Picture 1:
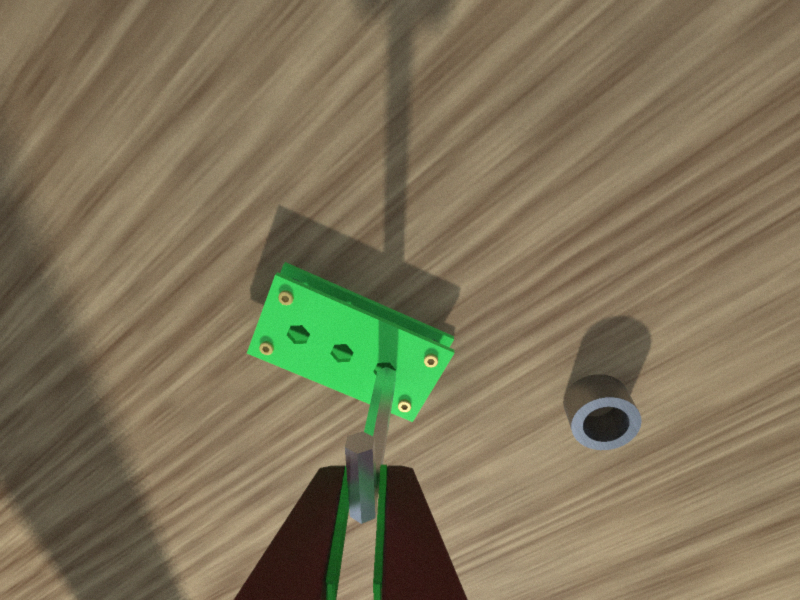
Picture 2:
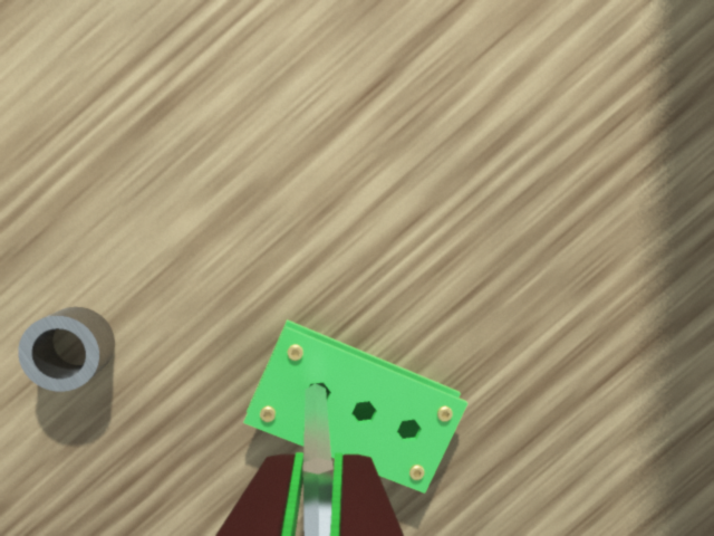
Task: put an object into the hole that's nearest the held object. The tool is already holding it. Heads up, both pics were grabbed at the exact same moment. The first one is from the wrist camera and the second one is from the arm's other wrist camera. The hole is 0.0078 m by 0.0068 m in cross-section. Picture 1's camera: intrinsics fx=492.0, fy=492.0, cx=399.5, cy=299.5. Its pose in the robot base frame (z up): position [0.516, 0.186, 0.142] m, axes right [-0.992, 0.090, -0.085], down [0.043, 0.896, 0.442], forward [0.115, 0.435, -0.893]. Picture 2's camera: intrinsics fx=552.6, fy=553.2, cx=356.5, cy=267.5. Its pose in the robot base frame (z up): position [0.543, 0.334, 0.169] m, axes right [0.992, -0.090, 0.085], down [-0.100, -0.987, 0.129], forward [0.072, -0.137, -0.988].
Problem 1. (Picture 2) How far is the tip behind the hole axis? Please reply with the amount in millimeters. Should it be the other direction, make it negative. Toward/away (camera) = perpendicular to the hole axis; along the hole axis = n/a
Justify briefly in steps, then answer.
Picture 2: tip at (315, 394), hole at (318, 394)
Picture 1: tip at (386, 374), hole at (384, 371)
Let g be the gap along the axis, d the offset away from picture 2's camera, and s the offset to the right in picture 2
s ≈ -0.8 mm
In picture 2 it looks 0.0 mm out along the axis: 0.35 g + 0.94 d + 0.01 s = 0.0
In picture 1 it looks 1.0 mm out along the axis: 0.58 g - 0.8 d + 0.16 s = 1.0
Solving: g = 1.3 mm, d = -0.5 mm
So: -0.5

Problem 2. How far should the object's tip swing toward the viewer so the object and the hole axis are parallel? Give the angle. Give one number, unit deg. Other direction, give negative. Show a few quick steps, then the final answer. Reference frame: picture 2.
If it were straight, the object would be seen about 20° from end-on
It's seen about 20° from end-on
Its back end leans 20 - 20 = 0°
So: 0

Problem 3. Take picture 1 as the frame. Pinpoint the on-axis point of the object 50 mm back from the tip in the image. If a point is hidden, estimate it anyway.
(363, 499)

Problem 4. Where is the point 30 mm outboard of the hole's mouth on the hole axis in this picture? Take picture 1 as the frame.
(372, 434)

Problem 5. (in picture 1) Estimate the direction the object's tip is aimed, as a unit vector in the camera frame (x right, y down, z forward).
[0.08, -0.44, 0.89]

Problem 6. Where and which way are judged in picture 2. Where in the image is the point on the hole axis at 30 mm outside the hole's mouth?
(320, 437)

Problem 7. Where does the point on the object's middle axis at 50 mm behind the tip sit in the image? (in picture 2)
(318, 480)

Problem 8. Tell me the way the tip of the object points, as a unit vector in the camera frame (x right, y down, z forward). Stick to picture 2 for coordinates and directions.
[-0.08, -0.13, 0.99]

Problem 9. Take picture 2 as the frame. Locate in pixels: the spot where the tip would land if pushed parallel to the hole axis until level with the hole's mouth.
(315, 392)

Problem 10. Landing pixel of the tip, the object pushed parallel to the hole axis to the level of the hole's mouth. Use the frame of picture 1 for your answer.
(387, 372)
